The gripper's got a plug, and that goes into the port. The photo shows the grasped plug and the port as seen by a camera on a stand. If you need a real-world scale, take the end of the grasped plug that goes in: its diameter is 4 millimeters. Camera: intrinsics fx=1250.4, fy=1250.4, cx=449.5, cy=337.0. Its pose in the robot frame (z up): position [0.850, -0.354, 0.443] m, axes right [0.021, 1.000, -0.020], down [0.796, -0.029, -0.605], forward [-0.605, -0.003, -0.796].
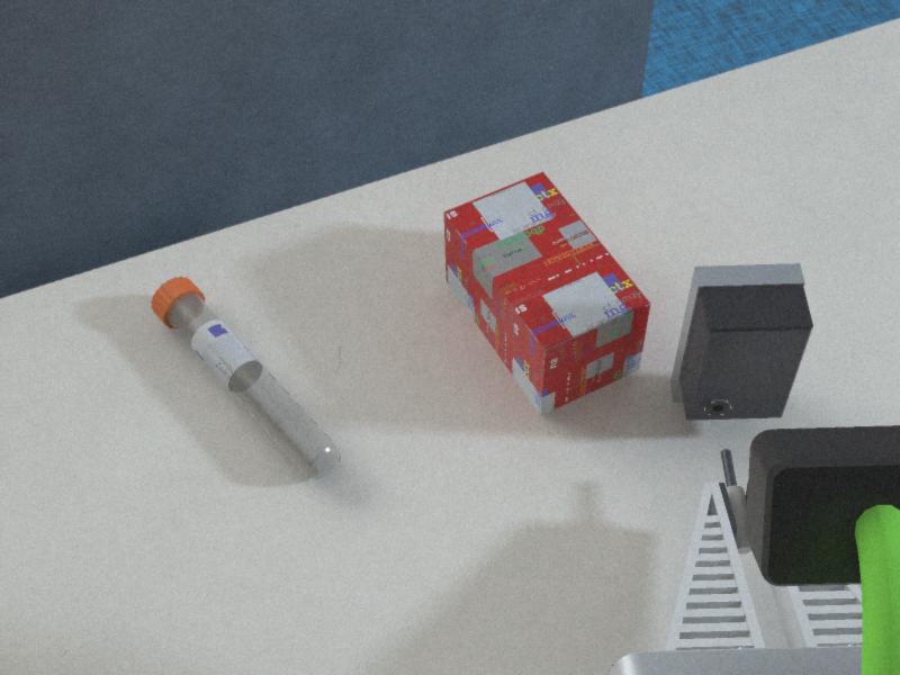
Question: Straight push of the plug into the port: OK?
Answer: Yes. It's lined up and straight, so guide it straight in.
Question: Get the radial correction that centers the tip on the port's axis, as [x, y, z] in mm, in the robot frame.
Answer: [0.0, 0.0, 0.0]
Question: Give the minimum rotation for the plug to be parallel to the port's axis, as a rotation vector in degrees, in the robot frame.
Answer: [0, 0, 0]
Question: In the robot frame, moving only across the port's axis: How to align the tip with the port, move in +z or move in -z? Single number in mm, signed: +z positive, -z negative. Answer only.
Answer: 0
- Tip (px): (725, 450)
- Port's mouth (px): (717, 408)
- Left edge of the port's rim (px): (711, 409)
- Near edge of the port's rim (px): (717, 405)
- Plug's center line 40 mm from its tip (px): (742, 543)
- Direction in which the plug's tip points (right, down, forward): [-0.02, -0.80, 0.60]
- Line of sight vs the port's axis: 57 deg
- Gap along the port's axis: 20 mm
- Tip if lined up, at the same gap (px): (725, 450)
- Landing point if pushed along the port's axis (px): (717, 408)
